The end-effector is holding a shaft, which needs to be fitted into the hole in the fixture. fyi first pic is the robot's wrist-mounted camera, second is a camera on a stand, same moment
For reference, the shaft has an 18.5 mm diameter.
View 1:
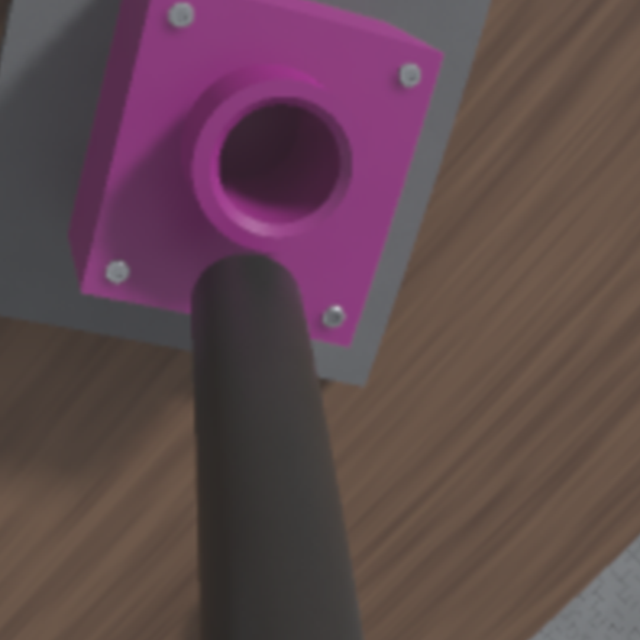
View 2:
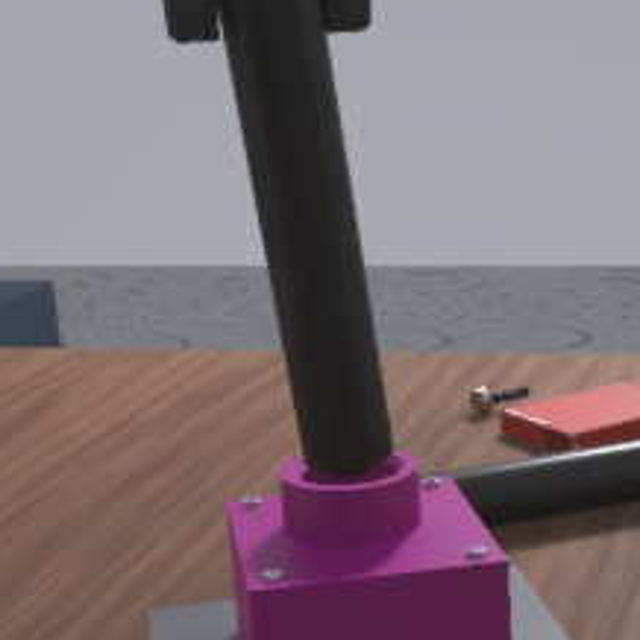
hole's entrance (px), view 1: x=282, y=167
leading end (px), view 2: x=350, y=461

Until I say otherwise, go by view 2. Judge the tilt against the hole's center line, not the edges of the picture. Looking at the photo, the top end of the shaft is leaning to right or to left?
left
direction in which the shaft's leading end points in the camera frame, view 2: [0.13, 0.88, 0.45]
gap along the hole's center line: 8.1 mm

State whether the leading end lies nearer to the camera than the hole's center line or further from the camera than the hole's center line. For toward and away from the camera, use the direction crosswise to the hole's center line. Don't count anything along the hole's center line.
nearer

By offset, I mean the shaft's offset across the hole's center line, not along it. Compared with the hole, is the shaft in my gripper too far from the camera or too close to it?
It's too close to the camera.
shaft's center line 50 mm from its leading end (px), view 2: x=309, y=227
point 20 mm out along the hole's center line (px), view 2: x=342, y=378
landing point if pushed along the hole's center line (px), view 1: x=236, y=280
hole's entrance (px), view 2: x=348, y=467
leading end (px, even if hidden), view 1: x=245, y=298
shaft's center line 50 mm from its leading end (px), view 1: x=265, y=471
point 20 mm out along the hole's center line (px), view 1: x=312, y=203

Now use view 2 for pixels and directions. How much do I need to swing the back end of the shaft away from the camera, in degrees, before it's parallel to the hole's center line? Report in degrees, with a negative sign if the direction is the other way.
8

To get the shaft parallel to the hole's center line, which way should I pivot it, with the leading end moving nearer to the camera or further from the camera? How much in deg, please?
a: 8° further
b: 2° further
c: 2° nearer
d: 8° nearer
d
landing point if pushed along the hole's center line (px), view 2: x=353, y=498
